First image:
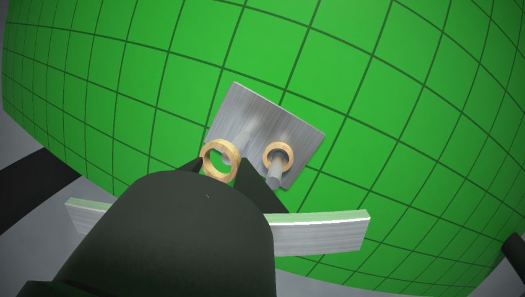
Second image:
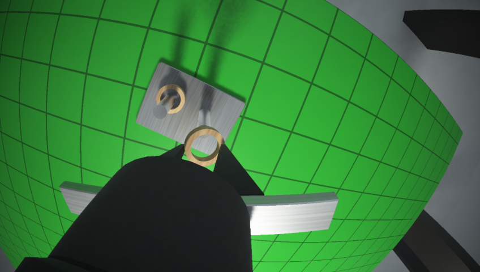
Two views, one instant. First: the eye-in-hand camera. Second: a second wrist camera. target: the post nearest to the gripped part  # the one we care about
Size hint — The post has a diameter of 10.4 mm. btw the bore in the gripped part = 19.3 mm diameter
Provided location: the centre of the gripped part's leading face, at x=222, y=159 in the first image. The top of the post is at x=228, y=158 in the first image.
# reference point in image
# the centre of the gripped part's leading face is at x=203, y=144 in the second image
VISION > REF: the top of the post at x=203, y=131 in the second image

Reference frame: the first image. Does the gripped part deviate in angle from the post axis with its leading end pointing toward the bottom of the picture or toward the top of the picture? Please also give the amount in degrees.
Down, 0.8°
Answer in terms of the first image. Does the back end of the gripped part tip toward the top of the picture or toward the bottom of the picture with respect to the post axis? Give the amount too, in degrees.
Up, 0.8°
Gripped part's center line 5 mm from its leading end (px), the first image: x=218, y=162
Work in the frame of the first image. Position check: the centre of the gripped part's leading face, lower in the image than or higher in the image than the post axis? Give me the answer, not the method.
Higher
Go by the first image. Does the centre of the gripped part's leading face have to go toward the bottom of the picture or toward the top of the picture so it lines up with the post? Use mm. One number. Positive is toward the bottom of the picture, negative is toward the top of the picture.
+4.6
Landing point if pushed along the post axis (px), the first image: x=228, y=152
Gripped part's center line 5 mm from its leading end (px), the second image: x=205, y=147
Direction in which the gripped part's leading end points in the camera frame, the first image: [0.36, -0.32, 0.88]
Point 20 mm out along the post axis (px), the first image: x=219, y=171
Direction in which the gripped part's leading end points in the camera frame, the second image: [-0.36, -0.36, 0.86]
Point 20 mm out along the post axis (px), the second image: x=203, y=142
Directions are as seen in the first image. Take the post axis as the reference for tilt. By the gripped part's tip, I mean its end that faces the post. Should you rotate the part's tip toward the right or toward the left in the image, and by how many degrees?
Toward the left, 12.8°
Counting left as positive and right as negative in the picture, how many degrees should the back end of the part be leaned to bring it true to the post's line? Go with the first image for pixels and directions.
-12.8°
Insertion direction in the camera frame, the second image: [-0.15, -0.37, 0.92]
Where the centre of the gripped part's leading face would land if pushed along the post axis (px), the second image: x=203, y=137
